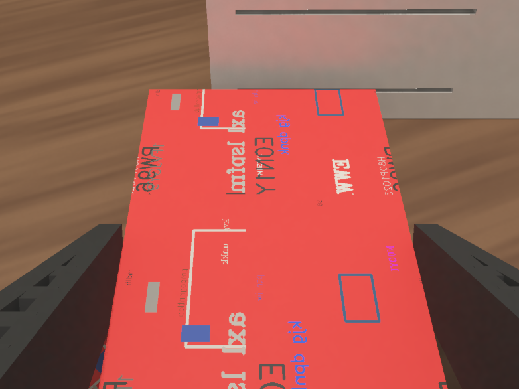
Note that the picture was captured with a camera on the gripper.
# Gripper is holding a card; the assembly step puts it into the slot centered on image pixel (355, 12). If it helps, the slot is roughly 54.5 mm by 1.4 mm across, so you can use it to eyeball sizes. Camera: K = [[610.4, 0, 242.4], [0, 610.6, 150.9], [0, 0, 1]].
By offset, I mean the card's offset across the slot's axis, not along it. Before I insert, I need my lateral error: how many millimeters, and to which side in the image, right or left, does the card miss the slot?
23.3 mm, left

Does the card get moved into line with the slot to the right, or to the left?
right

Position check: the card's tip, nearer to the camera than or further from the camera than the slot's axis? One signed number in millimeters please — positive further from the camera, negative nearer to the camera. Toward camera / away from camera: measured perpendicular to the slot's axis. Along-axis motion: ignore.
14.1

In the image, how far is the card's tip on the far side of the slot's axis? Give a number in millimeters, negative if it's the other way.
14.1

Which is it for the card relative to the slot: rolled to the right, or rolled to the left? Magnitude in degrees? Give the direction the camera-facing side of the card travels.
0.6 degrees right
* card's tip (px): (262, 90)
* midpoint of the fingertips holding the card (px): (267, 253)
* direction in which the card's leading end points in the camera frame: [0.00, -0.71, 0.71]
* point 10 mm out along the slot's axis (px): (360, 37)
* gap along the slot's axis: 6.5 mm
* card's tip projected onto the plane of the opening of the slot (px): (262, 73)
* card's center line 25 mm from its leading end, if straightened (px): (263, 165)
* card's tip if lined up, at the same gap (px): (358, 28)
